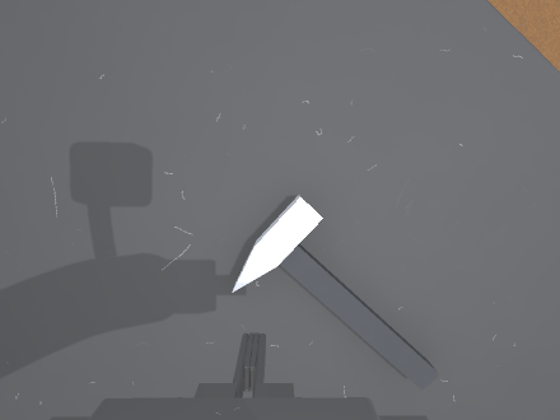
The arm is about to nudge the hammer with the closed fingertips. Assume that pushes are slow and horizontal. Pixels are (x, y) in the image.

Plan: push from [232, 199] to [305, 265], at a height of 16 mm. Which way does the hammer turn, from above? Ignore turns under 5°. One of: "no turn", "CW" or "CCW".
no turn
